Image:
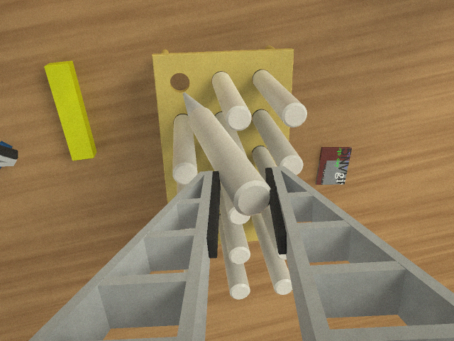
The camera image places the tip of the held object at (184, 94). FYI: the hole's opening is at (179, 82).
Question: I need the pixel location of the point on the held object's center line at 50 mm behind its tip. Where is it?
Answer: (205, 125)

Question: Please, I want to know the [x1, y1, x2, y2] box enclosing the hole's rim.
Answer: [169, 73, 189, 92]

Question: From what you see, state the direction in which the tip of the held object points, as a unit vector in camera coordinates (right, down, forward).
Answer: [-0.26, -0.43, 0.86]

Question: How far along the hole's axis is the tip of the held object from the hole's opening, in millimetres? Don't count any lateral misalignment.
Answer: Unclear from nearly end-on: probably 16 to 40 mm. A side view would help.

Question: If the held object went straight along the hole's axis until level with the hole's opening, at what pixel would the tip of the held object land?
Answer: (183, 84)

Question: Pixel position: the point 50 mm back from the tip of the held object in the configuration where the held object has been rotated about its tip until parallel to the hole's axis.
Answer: (186, 126)

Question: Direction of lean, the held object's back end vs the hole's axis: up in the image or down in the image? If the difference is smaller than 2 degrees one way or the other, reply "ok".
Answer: ok

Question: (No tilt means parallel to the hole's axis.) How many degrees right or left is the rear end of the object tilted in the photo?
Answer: 8.5° right.

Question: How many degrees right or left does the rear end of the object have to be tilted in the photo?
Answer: 8.5° left.

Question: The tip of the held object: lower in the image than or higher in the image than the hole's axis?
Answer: lower
